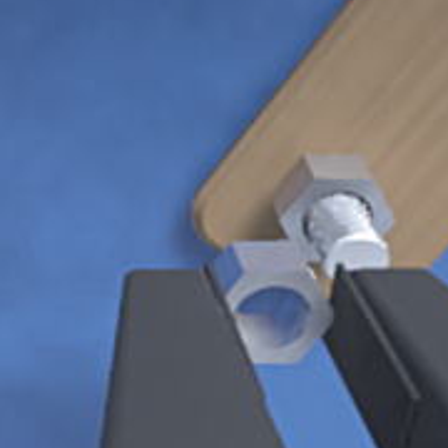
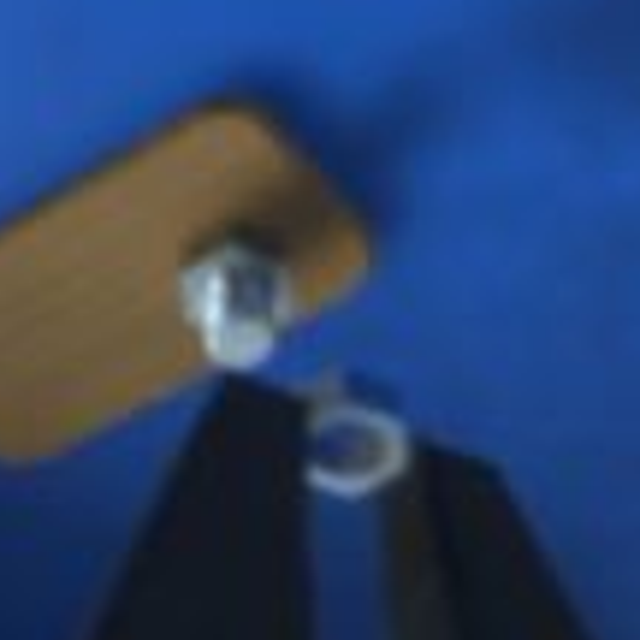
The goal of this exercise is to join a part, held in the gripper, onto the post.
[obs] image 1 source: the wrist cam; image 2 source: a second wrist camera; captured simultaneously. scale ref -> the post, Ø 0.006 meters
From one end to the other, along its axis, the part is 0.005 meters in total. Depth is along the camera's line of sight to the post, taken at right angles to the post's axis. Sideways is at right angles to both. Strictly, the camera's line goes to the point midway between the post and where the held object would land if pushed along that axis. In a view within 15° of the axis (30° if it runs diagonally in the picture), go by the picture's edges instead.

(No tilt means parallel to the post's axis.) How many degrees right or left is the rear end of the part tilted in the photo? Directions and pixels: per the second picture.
3° left.

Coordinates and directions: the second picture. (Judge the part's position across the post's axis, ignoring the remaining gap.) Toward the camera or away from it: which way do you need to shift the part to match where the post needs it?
Toward

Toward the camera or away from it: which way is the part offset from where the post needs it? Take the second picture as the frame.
Away

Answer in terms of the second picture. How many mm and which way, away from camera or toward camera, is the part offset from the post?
5.3 mm away from the camera.

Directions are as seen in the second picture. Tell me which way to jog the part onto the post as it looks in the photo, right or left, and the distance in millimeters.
Left, 8.6 millimeters

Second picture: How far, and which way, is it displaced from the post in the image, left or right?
8.6 mm right
